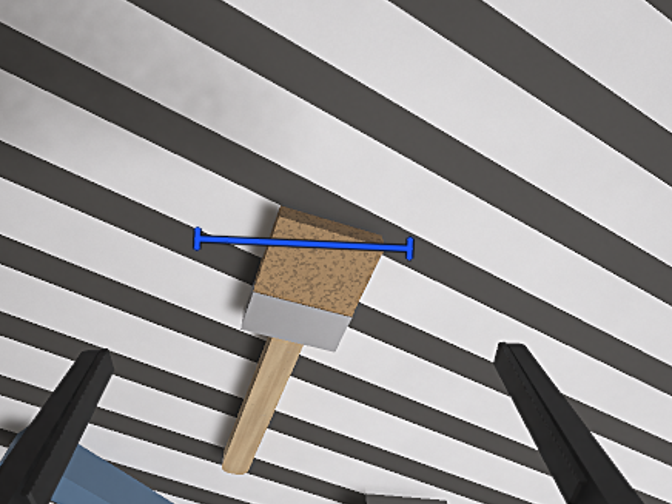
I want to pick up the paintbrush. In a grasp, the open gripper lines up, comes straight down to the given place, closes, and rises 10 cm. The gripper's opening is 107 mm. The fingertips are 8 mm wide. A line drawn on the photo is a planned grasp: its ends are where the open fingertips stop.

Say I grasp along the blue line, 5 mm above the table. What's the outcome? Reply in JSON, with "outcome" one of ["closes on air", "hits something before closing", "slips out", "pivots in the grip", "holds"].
{"outcome": "holds"}
